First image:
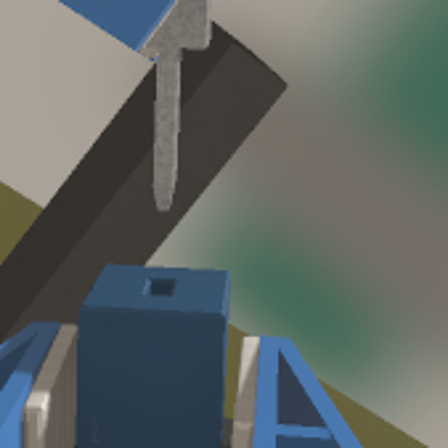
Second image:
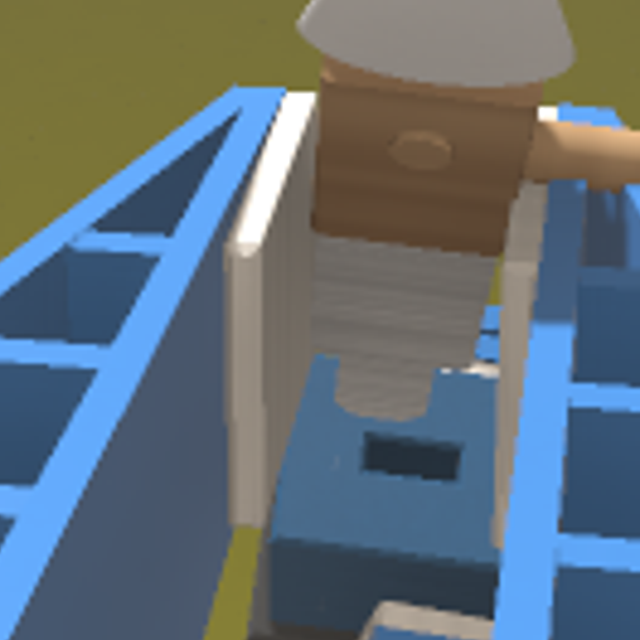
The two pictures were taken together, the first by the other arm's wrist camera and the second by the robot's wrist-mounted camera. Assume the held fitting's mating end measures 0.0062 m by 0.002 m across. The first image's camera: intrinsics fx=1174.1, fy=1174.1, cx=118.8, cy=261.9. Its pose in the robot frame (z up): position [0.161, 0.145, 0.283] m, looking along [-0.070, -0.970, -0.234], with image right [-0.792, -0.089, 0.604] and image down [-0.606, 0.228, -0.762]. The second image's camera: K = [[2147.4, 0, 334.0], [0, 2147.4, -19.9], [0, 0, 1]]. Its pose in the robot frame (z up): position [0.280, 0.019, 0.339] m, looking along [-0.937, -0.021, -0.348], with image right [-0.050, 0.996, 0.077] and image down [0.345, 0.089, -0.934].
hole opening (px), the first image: (159, 286)
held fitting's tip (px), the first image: (164, 207)
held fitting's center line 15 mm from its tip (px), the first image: (169, 65)
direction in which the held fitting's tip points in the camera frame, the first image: [-0.02, 0.97, 0.24]
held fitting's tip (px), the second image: (379, 411)
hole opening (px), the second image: (413, 458)
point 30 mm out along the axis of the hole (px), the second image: (444, 273)
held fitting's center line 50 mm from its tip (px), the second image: (440, 17)
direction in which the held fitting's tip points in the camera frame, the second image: [-0.04, 0.55, 0.83]
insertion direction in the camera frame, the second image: [-0.03, 0.56, 0.83]
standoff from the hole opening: 8.0 mm
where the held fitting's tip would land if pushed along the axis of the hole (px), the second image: (373, 454)
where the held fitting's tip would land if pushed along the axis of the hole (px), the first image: (161, 280)
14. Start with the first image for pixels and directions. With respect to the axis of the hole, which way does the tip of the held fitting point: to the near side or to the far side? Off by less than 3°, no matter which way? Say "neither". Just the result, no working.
neither
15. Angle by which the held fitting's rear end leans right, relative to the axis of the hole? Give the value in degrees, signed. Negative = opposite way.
0
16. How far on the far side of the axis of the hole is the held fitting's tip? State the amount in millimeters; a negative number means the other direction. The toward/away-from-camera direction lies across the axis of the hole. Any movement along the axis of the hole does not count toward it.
2.8
